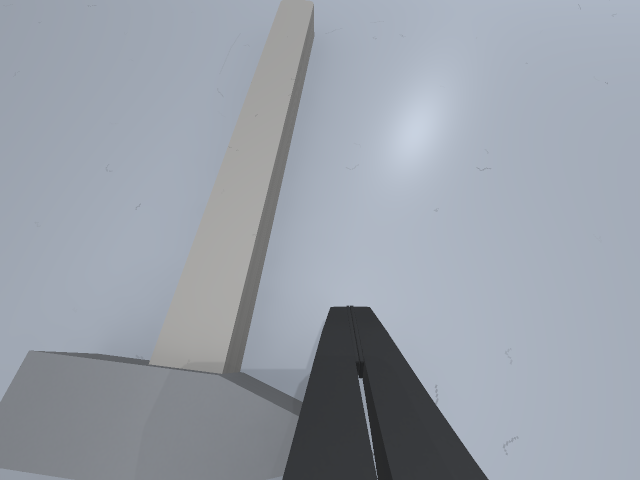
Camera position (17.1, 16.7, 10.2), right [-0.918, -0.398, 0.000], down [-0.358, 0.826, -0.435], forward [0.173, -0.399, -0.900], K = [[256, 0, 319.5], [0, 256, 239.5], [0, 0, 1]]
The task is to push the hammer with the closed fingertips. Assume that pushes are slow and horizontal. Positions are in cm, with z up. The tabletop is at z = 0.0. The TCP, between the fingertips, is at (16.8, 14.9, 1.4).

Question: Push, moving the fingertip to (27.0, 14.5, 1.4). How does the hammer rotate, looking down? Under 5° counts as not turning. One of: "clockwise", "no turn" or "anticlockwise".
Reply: anticlockwise
